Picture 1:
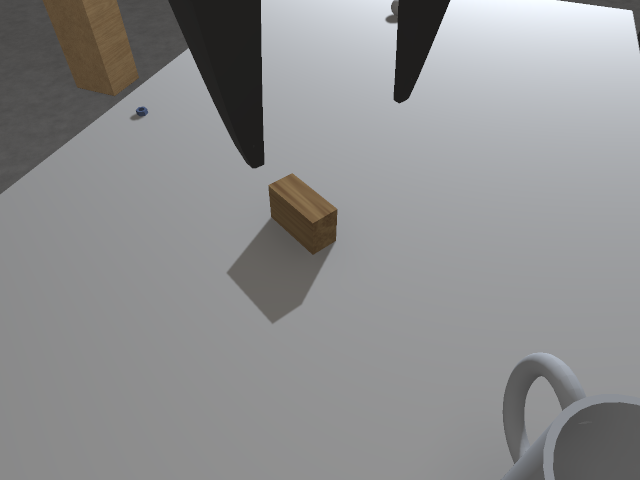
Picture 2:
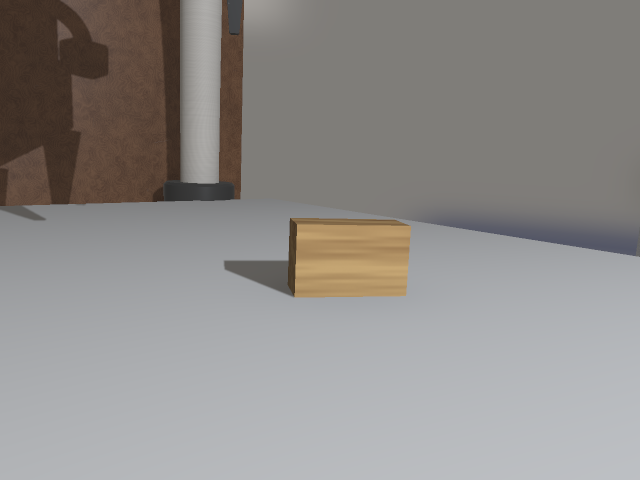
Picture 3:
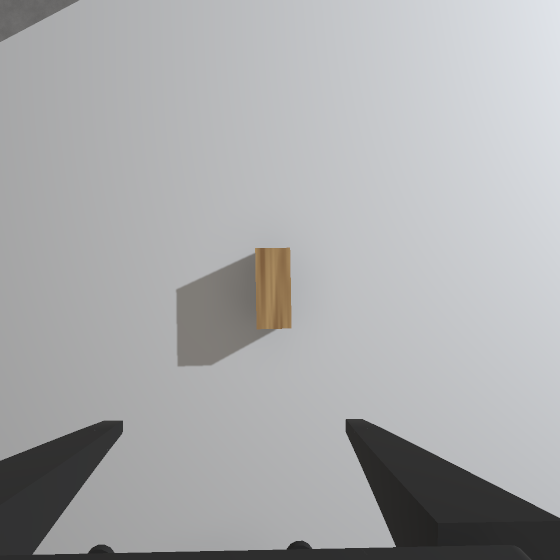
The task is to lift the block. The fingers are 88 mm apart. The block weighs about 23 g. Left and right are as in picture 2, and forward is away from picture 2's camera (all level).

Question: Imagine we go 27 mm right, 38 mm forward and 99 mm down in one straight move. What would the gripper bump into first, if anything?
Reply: The block
